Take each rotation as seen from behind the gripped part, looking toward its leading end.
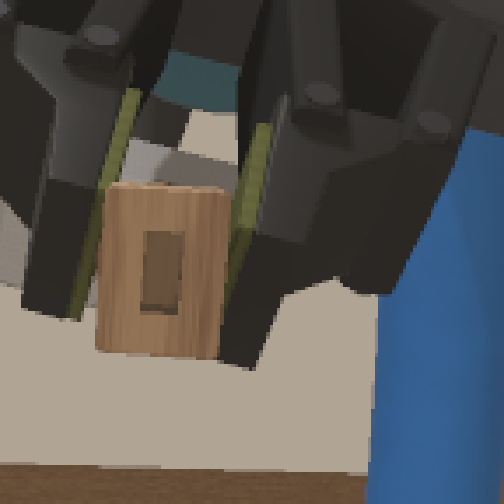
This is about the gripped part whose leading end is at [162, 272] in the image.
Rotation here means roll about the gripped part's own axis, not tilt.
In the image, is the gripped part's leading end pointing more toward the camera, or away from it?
Toward

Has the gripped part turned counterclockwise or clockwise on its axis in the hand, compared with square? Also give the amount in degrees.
11.0 degrees clockwise
